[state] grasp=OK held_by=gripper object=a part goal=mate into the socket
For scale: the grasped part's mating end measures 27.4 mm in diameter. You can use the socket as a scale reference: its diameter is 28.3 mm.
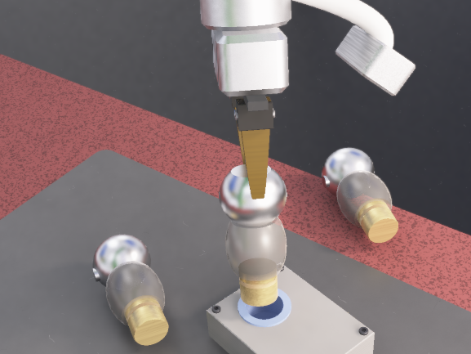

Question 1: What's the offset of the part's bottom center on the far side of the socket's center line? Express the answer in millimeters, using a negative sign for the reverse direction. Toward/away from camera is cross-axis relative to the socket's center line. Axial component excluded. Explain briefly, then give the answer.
Bottom at [259, 297], socket at [264, 305]
Gap along the axis ≈ 8.7 mm
Pushed straight in, it lands at [259, 305]
Its miss has a component of 0.2 px closer to the camera
Scale that way ≈ 1.0 px/mm
Offset = 0.2 / 1.0 = 0.2 mm
Answer: -0.2
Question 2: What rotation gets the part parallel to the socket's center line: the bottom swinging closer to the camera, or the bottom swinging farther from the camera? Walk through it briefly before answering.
If it were straight, the part would be seen about 44° from end-on
It's seen about 61° from end-on
Its back end leans 61 - 44 = 17° farther from the camera, so its bottom points closer to the camera
Answer: Farther
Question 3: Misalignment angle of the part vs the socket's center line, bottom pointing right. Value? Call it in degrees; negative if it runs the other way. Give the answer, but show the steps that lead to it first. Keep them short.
Bottom at [259, 297]
50 mm back along its center line: [255, 235]
If it were straight, that would be at [256, 247]
The difference has a component of 1.0 px left
At about 1.42 px/mm, that's 1.0 / 1.42 = 0.7 mm
Its back end leans asin(0.7 / 50) = 1° that way, so its bottom points right
Answer: 1
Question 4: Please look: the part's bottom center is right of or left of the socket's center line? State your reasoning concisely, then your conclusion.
Bottom at [259, 297], socket at [264, 305]
Gap along the axis ≈ 8.7 mm
Pushed straight in, it lands at [259, 305]
Its miss has a component of 4.6 px left
Scale that way ≈ 1.35 px/mm
Offset = 4.6 / 1.35 = 3.4 mm
Answer: Left
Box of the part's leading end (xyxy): [241, 288, 277, 306]
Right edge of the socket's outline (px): [283, 304]
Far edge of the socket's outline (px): [263, 291]
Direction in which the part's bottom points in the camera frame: [0.08, 0.92, 0.38]
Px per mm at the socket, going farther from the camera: 1.0
